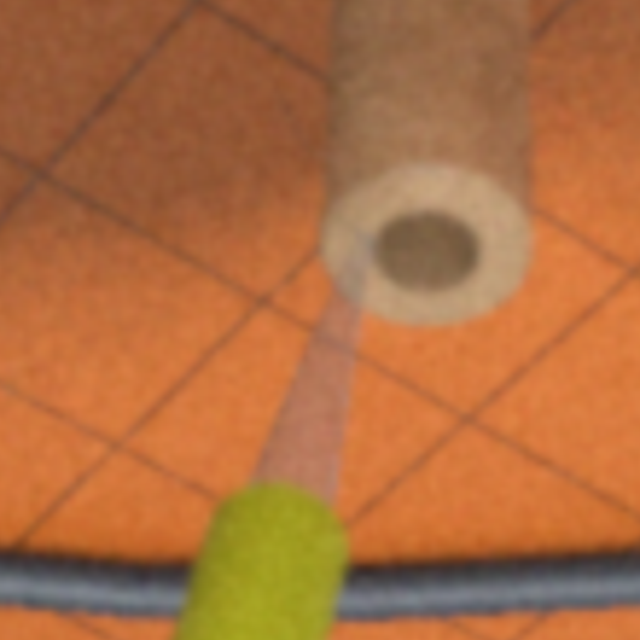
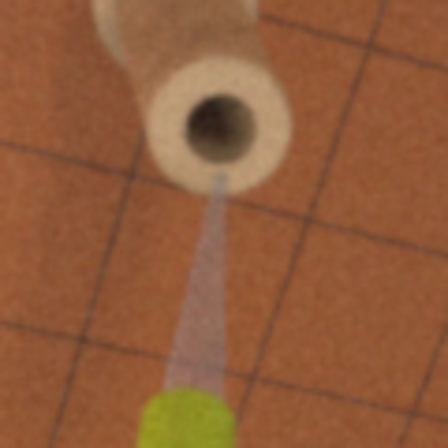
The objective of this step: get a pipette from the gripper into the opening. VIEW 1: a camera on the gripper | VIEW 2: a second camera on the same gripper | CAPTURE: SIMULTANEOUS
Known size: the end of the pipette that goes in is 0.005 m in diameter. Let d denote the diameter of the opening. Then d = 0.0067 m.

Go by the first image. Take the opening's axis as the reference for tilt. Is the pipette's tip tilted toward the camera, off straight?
No.
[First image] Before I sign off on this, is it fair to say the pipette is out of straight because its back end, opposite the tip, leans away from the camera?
No
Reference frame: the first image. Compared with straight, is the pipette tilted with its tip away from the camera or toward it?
It's tilted with its tip away from the camera.
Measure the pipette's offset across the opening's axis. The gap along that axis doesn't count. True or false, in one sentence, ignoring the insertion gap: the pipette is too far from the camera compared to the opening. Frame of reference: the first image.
False, it is not too far from the camera.
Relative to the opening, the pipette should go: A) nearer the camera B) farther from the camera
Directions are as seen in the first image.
B
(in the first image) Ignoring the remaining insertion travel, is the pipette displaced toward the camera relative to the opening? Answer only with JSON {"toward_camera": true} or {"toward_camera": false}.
{"toward_camera": true}
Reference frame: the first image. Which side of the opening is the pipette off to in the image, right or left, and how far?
Left, 3.9 mm
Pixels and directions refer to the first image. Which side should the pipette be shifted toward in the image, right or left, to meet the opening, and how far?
Right, 3.9 mm
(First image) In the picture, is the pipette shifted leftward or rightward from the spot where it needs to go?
It's shifted leftward.
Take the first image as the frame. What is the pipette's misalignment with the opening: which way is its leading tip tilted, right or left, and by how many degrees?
Right, 6 degrees
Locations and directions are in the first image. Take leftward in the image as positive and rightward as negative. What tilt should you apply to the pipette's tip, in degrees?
6°
